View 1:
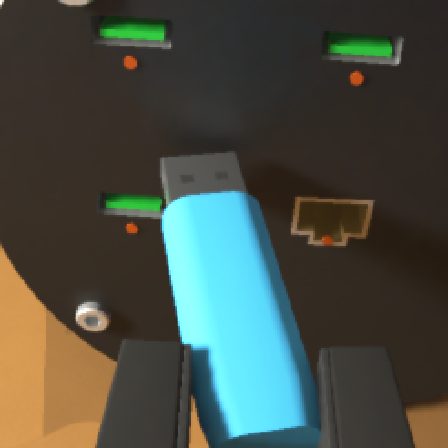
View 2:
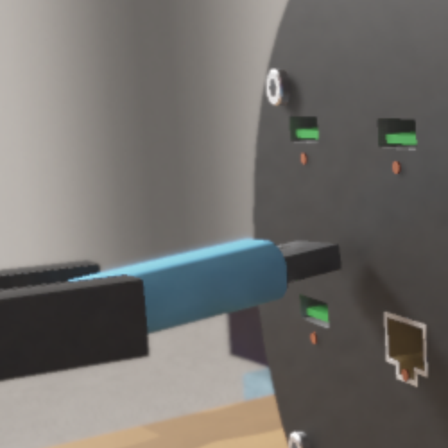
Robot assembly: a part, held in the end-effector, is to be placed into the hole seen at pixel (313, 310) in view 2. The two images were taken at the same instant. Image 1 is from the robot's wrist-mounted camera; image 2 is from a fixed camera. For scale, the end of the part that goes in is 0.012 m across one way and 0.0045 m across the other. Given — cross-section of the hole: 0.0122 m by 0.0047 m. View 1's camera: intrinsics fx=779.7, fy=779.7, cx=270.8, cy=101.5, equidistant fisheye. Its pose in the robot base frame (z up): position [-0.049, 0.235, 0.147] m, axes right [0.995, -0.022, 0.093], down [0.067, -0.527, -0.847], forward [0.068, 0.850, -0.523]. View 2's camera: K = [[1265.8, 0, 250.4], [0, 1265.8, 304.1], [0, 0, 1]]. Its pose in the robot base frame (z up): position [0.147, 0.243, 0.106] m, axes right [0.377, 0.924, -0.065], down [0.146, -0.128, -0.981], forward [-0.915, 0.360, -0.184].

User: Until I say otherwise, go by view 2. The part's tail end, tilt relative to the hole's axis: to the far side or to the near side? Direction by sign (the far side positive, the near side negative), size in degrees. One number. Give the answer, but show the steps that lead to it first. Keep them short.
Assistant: If it were straight, the part would be seen about 65° from end-on
It's seen about 55° from end-on
Its tail end leans 65 - 55 = 10° to the near side, so its tip points to the far side
Answer: -10
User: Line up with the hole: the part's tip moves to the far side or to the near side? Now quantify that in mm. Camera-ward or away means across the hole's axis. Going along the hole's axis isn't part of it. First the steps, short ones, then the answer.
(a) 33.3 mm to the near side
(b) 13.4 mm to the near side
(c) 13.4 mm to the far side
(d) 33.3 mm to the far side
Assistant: View 2: tip at [320, 254], hole at [313, 310]
View 1: tip at [198, 164], hole at [131, 205]
Let g be the gap along the axis, d the offset away from view 2's camera, and s the offset downward in view 2
s ≈ -9.9 mm
In view 2 it looks -2.5 mm out along the axis: 0.91 g + 0.41 d + 0.01 s = -2.5
In view 1 it looks 9.2 mm across the axis (right is positive): -0.94 d + 0.34 s = 9.2
Solving: g = 3.4 mm, d = -13.4 mm
Answer: c
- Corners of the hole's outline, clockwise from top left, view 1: [96, 191], [167, 197], [166, 218], [97, 213]
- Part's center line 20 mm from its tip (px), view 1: [220, 255]
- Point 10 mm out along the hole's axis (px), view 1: [124, 244]
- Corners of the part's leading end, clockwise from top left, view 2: [298, 240], [339, 243], [342, 269], [301, 265]
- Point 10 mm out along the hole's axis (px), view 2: [264, 317]
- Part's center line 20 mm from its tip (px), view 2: [224, 278]
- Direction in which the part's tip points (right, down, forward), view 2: [0.82, -0.22, 0.53]
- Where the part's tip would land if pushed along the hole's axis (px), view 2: [337, 252]
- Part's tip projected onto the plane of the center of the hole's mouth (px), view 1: [199, 152]
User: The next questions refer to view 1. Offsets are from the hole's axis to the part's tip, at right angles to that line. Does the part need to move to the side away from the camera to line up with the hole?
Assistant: Yes
